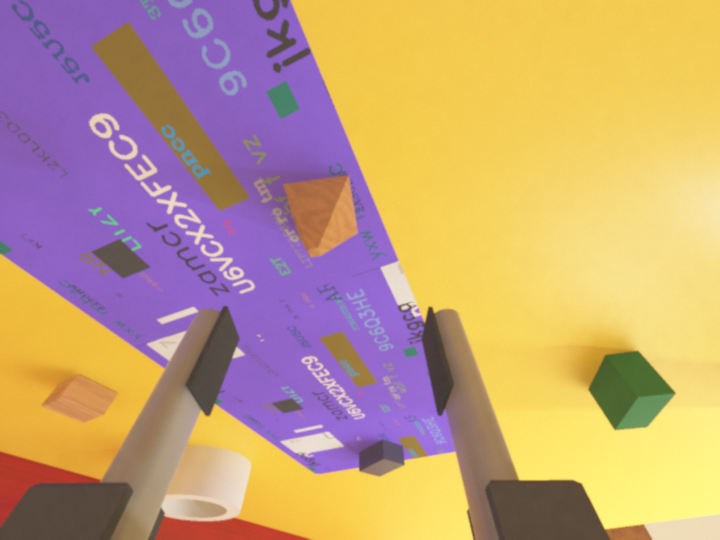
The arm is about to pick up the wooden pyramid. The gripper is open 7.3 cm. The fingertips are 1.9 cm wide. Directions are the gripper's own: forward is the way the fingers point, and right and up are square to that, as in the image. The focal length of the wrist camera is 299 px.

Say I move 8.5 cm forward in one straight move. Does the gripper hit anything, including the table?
Yes.

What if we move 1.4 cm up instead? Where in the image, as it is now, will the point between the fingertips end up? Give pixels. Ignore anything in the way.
(327, 295)

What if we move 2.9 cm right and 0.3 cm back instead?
(407, 329)

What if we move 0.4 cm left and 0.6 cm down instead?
(320, 333)

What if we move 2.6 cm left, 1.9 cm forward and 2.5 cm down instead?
(281, 327)
